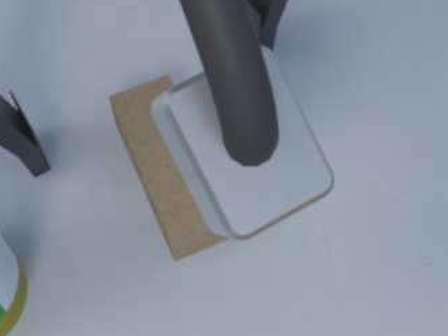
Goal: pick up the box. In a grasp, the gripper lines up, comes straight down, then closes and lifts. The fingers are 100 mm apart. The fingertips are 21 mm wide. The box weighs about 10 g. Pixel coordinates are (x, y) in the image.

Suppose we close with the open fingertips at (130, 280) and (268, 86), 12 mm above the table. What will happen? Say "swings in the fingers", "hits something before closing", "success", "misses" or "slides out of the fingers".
success
